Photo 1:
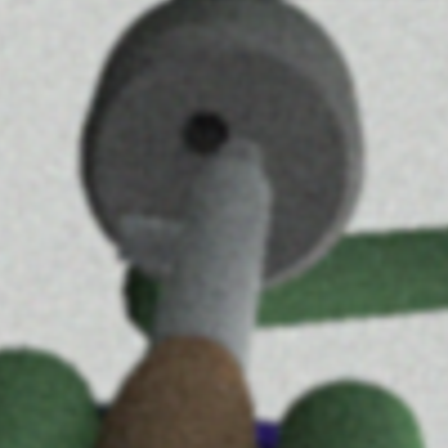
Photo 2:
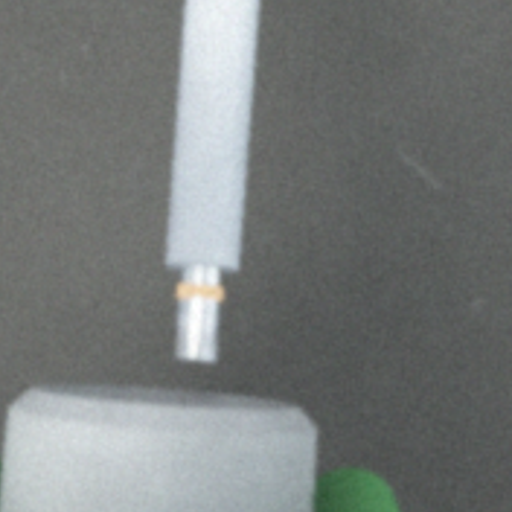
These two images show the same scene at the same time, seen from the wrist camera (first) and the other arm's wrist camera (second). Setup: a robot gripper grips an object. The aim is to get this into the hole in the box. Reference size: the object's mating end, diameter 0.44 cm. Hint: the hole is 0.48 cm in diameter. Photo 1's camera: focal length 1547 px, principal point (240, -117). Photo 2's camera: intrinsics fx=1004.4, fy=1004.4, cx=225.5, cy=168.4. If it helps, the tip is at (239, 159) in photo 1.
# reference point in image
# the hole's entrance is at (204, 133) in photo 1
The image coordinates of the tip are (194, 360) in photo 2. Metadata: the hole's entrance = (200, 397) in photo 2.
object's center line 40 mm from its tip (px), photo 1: (196, 360)
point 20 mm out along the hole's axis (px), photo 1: (195, 215)
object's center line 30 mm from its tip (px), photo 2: (217, 60)
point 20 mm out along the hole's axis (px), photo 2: (216, 194)
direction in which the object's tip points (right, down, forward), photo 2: [-0.07, 0.97, -0.23]
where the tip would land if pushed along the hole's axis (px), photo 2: (191, 399)
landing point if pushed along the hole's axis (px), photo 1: (240, 146)
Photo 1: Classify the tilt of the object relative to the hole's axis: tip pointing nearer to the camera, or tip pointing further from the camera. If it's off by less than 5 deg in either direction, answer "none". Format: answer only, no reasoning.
none
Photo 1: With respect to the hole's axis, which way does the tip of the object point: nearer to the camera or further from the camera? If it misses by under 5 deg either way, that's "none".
none
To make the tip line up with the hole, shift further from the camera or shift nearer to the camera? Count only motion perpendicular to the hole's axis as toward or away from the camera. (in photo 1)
nearer
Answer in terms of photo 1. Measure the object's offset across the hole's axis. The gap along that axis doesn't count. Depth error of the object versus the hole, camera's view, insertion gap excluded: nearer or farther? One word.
farther
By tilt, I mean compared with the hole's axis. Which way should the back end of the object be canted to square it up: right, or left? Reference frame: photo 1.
It should be canted right.
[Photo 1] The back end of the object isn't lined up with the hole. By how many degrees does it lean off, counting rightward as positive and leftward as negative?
-4°
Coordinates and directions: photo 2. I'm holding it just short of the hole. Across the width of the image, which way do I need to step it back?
To the right.
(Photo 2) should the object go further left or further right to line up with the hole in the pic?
further right
